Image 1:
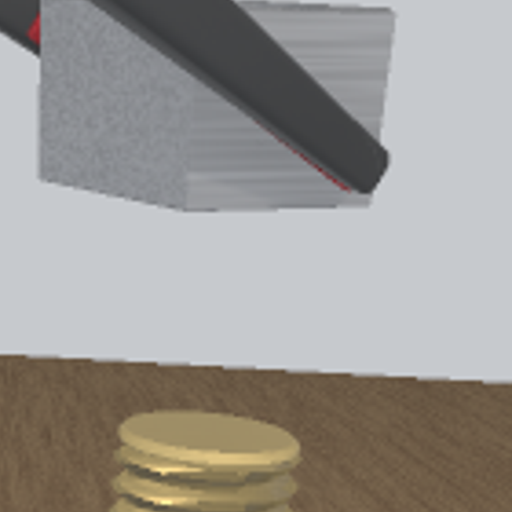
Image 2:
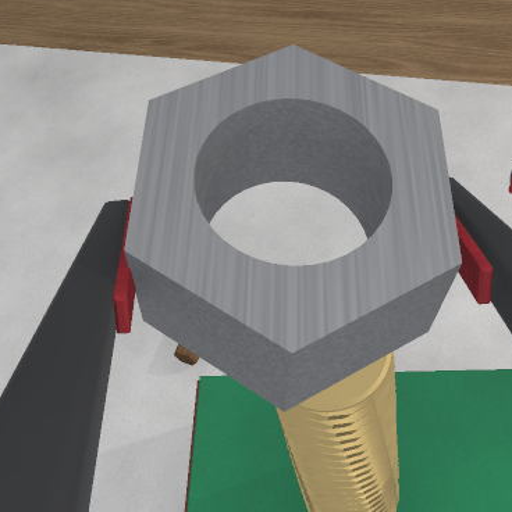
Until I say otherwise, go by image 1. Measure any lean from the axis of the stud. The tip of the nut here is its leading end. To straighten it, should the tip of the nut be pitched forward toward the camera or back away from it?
The tip should be pitched forward toward the camera.

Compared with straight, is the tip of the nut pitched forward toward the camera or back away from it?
The tip is pitched back away from the camera.

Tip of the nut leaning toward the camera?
No

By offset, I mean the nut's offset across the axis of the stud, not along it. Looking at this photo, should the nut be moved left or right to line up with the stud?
It should be moved right.

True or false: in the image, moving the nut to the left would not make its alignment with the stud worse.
False

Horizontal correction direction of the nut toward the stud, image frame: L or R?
R

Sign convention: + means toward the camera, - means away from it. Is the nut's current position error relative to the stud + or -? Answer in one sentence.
The error is -.

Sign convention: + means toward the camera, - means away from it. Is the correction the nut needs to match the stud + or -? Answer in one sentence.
The correction is +.

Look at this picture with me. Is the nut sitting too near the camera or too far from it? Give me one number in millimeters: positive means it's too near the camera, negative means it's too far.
-2.2 mm
